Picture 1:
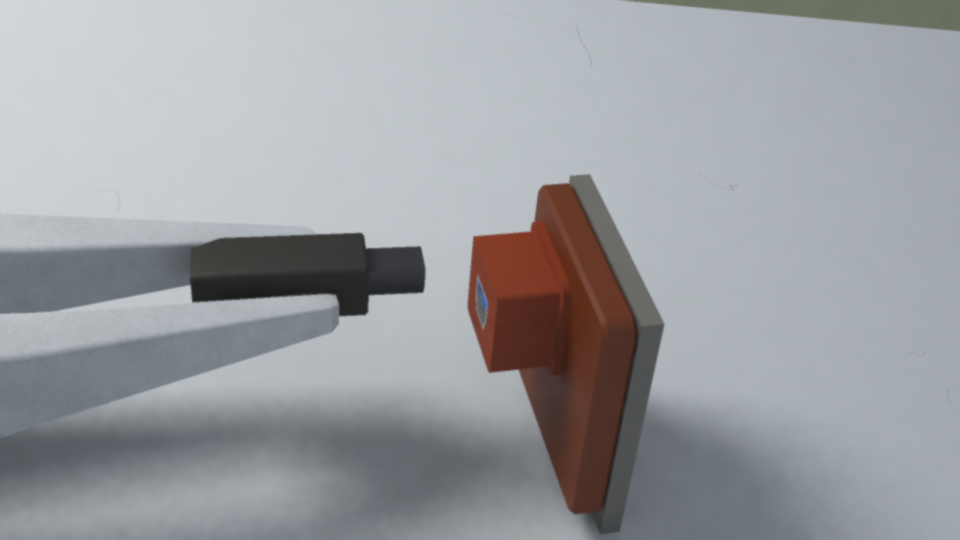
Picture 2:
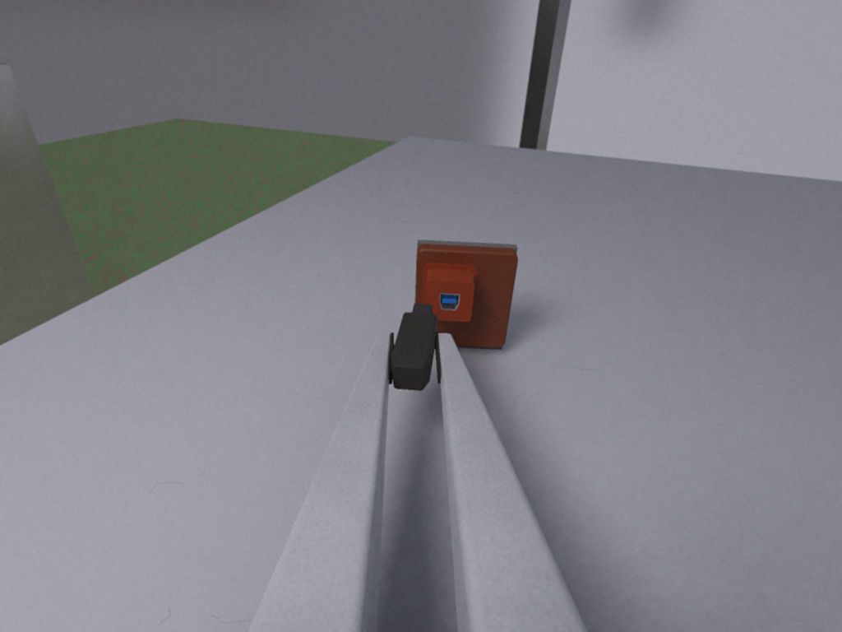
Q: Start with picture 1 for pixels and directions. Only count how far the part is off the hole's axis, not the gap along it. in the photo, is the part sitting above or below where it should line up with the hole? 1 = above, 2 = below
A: 1
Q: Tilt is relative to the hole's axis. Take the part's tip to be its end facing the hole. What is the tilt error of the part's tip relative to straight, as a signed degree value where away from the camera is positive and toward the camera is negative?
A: -3°
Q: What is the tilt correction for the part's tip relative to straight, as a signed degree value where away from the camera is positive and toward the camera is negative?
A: +3°
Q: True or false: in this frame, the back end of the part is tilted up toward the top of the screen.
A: True
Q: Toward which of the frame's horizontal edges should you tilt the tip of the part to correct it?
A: Toward the top edge
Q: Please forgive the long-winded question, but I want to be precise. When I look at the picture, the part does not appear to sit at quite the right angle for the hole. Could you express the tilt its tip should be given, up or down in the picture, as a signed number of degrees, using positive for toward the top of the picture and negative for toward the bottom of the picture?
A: +3°
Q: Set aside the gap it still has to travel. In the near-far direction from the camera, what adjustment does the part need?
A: Move it nearer the camera.
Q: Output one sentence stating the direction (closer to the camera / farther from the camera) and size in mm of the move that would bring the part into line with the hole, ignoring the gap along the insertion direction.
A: Move it 8 mm closer to the camera.
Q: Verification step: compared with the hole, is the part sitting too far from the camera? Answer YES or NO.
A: YES
